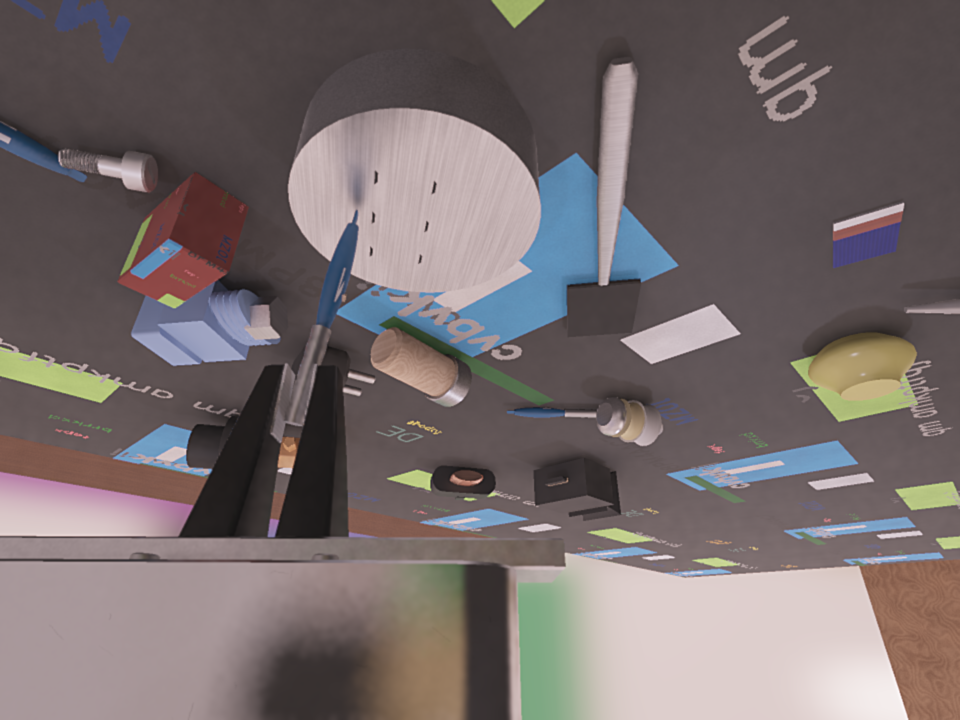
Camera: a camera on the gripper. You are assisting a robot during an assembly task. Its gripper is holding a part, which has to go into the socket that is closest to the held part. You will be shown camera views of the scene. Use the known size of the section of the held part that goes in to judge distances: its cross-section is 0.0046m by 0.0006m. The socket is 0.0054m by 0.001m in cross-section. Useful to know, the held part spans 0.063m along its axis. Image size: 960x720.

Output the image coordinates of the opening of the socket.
[373, 217]
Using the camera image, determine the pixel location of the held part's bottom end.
[357, 212]
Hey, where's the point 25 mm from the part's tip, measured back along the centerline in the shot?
[333, 290]
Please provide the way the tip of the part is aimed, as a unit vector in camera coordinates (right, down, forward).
[0.19, -0.94, 0.29]
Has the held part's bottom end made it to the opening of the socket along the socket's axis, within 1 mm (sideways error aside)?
yes
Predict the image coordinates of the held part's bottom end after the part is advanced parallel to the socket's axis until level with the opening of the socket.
[357, 211]
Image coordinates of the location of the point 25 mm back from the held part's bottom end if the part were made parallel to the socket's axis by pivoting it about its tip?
[345, 282]
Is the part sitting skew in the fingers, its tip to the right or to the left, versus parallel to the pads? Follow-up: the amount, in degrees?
10.8 degrees right
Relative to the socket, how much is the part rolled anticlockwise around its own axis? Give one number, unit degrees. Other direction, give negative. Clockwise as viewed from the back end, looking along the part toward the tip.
1.4
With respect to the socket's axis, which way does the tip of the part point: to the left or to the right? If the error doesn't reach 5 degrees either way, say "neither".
right
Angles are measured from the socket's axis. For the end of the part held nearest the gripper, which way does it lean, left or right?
left
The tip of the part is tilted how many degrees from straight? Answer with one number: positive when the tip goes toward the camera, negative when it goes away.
+13.9°
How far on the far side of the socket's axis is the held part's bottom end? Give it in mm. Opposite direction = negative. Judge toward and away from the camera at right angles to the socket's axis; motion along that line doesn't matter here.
-1.4
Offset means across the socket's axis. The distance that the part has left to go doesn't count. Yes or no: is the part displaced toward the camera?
Yes
